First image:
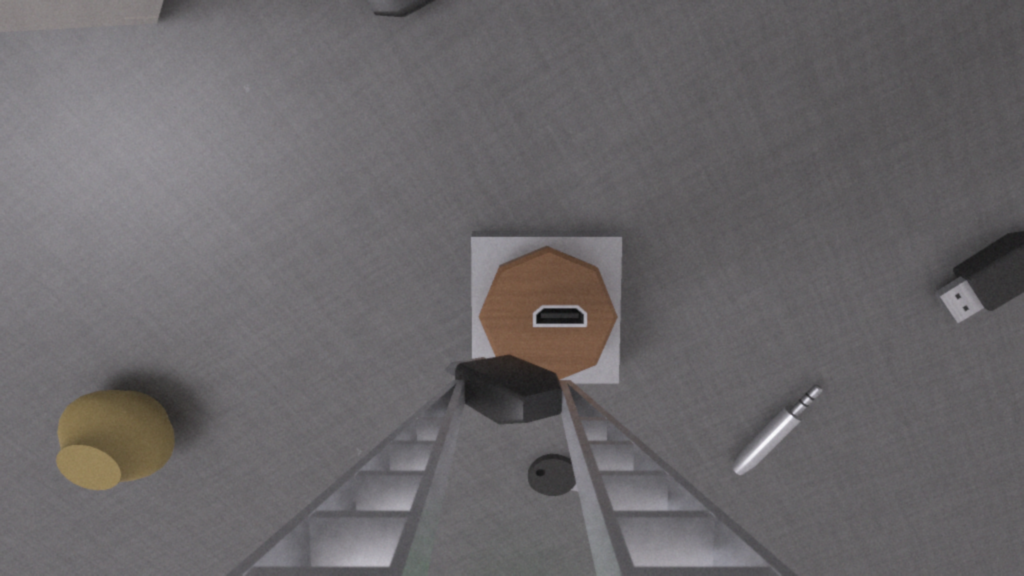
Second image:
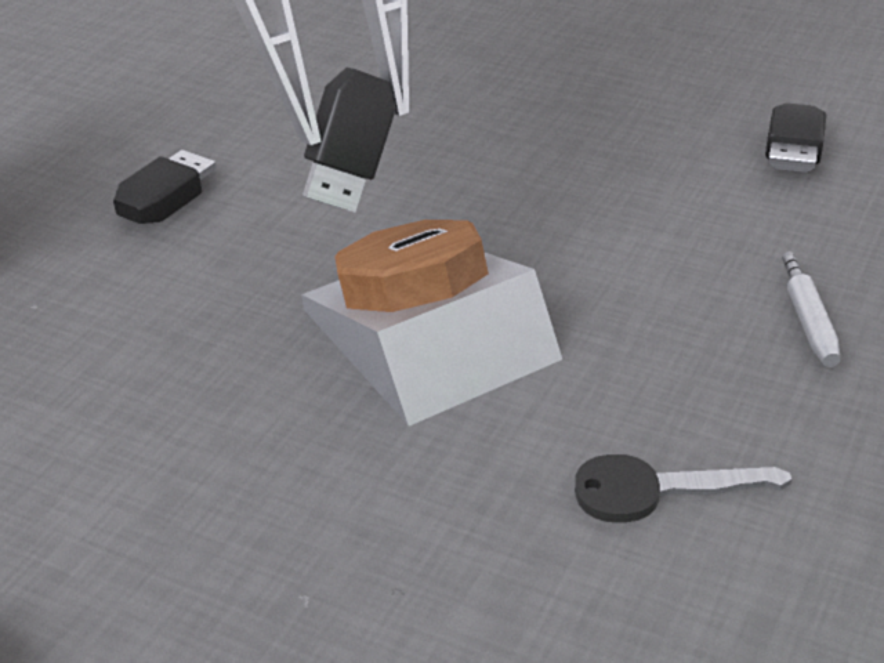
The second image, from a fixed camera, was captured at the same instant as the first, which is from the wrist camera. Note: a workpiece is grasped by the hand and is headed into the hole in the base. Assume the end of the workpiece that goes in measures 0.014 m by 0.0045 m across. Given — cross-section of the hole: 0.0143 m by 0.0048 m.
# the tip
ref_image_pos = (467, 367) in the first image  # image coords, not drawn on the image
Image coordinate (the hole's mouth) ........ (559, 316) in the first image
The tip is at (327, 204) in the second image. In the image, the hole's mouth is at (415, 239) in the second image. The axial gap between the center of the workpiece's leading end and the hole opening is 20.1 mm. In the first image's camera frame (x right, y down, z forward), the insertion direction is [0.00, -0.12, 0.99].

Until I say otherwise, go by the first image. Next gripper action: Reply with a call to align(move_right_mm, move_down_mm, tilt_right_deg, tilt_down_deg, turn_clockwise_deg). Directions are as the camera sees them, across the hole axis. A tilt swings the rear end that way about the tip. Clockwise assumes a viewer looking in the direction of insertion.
align(26.2, -10.1, -34, -1, 0)
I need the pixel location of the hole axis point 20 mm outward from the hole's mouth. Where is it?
(566, 329)
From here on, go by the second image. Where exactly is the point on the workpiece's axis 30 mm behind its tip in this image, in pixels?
(363, 88)
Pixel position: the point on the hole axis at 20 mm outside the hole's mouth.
(399, 167)
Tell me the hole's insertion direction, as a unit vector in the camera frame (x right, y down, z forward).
[0.21, 0.91, 0.36]
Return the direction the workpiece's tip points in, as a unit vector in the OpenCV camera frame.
[-0.31, 0.95, 0.09]
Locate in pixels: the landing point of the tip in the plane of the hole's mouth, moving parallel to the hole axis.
(346, 278)
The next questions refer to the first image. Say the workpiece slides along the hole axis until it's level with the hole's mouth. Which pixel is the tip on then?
(472, 349)
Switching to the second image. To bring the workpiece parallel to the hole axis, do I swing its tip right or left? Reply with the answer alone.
right
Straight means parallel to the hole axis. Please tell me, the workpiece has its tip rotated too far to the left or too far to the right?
Too far to the left.
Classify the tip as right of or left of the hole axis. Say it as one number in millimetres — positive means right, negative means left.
-20.1
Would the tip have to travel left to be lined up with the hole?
no
